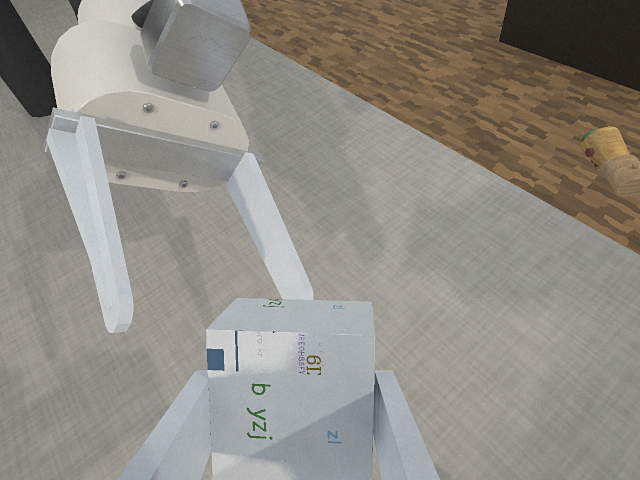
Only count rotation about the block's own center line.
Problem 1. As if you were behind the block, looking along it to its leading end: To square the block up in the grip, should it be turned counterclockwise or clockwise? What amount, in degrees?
0°
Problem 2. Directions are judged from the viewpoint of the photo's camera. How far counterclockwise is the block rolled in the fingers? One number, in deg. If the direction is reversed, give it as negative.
0
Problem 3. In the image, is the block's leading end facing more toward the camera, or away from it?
Away
